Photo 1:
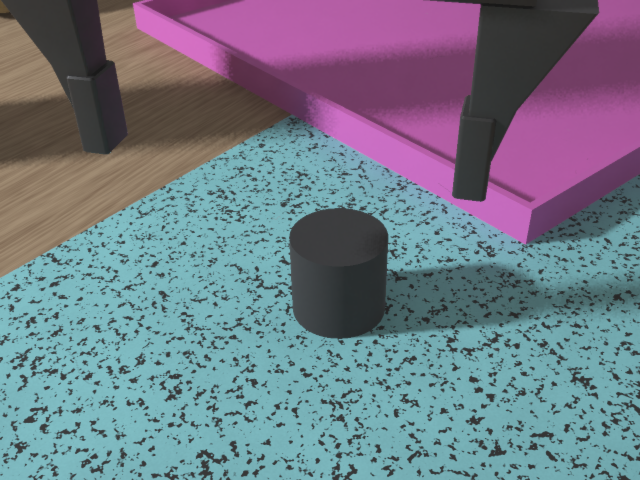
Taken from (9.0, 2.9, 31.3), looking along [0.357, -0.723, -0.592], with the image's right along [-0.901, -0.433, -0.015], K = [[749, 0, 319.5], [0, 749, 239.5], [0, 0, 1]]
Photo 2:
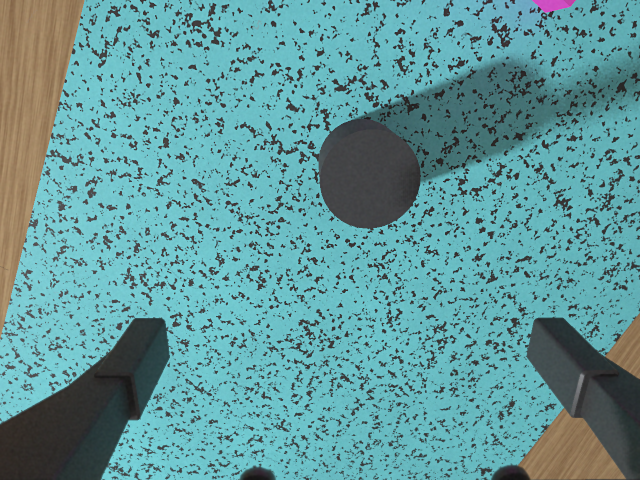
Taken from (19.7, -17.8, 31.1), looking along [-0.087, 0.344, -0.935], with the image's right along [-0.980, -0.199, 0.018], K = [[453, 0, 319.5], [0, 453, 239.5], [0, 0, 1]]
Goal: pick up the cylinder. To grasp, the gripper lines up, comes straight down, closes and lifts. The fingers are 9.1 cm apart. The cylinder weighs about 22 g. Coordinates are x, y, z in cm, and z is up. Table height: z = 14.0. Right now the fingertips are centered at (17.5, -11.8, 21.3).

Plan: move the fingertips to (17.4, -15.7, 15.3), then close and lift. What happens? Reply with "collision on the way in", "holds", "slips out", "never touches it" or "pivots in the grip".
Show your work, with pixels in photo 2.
Open fingertips: (230, 146) and (493, 147)
Their height above the table: 1.3 cm
Way in: clear.
The fingers overlap it by 1.7 cm from their tips.
Width at the pads: 3.0 cm
Once gripped, the pads press on it about 10° from head-on.
Weight: about 22 g
Center of mass: (364, 170), 0.8 cm horizontally from the middle of where it's gripped
The pads can hold that.
Answer: holds
